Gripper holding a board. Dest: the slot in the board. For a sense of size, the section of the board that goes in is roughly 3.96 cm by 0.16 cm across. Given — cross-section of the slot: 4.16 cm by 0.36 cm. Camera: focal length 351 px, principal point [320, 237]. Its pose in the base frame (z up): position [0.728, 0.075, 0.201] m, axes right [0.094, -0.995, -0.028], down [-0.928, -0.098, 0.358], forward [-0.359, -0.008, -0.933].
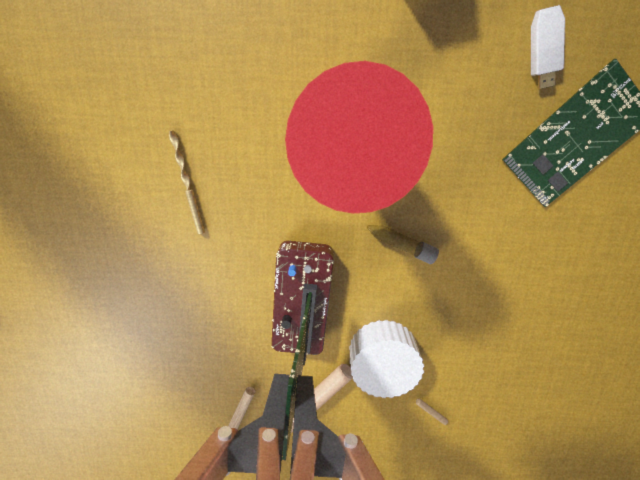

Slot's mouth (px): [306, 322]
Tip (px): [307, 322]
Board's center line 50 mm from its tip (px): [294, 389]
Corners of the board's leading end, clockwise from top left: [309, 291], [311, 292], [306, 350], [303, 350]
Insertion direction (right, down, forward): [0.03, -0.36, 0.93]
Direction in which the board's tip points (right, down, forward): [0.08, -0.36, 0.93]
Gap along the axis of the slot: 11 mm
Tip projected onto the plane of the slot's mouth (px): [308, 311]
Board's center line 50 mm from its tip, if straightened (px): [300, 389]
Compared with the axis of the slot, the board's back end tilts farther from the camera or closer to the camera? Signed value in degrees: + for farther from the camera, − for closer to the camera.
0
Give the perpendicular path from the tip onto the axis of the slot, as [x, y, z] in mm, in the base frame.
[-8.2, 0.6, 0.0]
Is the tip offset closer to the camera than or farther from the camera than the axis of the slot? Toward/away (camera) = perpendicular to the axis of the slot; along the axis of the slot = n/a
Closer
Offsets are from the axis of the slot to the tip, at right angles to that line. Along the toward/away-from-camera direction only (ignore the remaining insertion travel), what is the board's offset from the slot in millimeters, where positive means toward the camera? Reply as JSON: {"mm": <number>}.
{"mm": 8}
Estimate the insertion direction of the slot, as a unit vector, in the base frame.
[0.00, 0.00, -1.00]
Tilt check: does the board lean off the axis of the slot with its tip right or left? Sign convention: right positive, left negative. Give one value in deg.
3
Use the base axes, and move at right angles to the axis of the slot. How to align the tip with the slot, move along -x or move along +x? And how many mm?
-x, 8 mm
